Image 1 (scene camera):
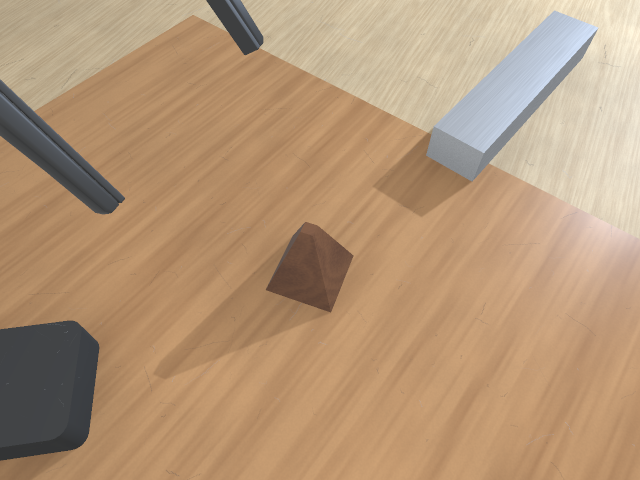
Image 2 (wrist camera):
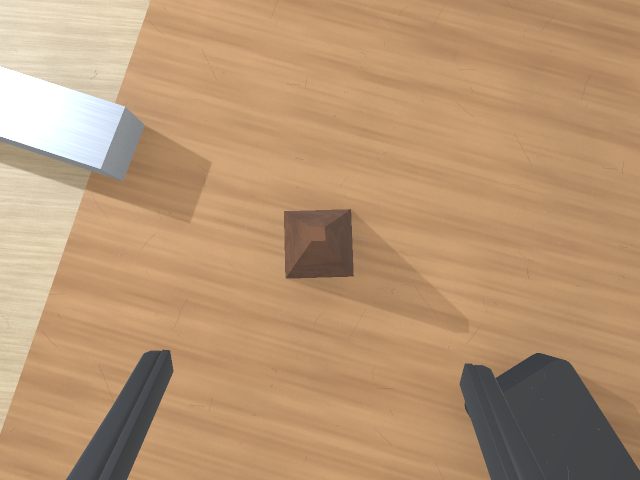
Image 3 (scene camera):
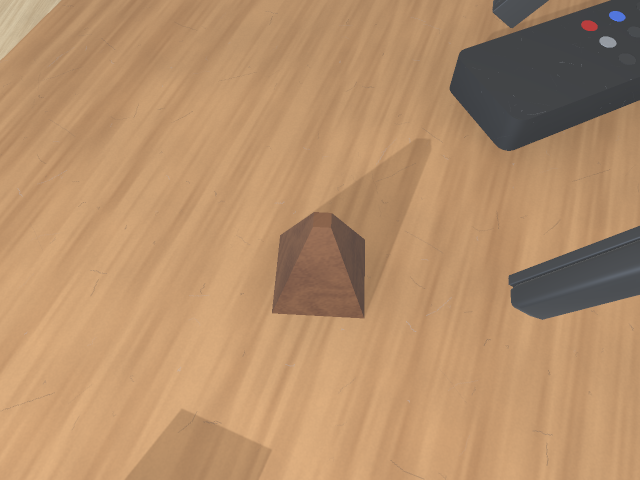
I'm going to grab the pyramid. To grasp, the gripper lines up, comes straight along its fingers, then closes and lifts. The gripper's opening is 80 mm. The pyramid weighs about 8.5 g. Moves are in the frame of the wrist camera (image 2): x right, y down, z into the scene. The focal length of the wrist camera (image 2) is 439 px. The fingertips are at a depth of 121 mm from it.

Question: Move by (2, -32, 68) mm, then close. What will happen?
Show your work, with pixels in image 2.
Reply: Open fingertips: (231, 242) and (416, 250)
Their height above the table: 15 mm
Way in: clear.
The fingers overlap it by 12 mm from their tips.
Width at the pads: 22 mm
Once gripped, the pads press on it about 20° from head-on.
Weight: about 8.5 g
Center of mass: (318, 241)
The pads can hold that.
Answer: It's held firmly, and lifts cleanly.
